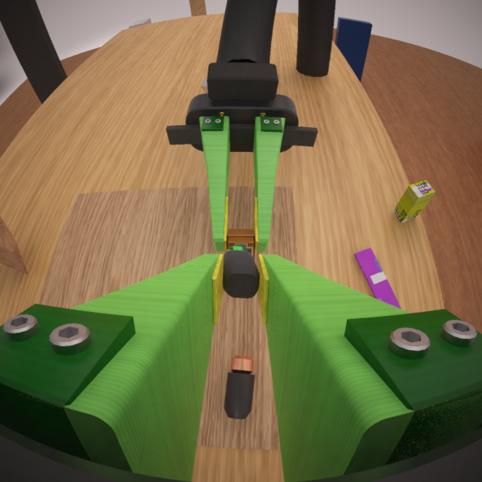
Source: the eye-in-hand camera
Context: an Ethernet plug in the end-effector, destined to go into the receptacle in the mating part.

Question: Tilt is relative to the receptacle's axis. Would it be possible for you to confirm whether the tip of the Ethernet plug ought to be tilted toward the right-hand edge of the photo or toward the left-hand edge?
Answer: It ought to be tilted toward the right-hand edge.

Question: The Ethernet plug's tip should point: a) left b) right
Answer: b

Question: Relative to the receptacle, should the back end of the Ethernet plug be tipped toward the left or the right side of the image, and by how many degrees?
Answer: Toward the left side, 3 degrees

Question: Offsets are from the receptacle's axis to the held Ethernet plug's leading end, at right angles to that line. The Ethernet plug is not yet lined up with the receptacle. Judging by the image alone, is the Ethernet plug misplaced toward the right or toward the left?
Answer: Toward the left

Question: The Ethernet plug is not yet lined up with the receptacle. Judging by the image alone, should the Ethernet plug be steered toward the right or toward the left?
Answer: Toward the right
